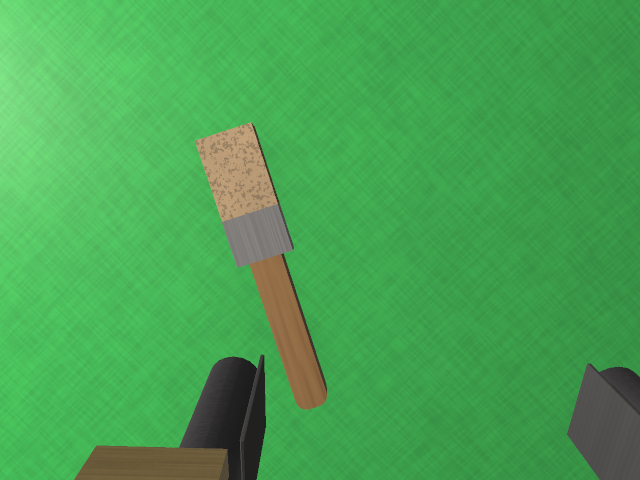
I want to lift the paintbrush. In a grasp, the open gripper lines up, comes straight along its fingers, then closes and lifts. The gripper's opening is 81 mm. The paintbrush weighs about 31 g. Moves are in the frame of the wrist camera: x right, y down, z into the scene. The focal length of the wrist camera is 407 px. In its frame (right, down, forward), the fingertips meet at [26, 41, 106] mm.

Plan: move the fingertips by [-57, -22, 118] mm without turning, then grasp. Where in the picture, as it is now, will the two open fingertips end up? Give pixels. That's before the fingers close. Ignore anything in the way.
[190, 271] and [337, 275]

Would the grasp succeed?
Yes

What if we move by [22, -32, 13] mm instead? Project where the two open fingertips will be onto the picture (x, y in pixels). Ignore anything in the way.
[346, 266] and [622, 274]

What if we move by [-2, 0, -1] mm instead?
[258, 392] and [570, 400]

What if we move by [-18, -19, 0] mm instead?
[195, 320] and [506, 328]

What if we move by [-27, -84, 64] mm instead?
[222, 133] and [416, 138]
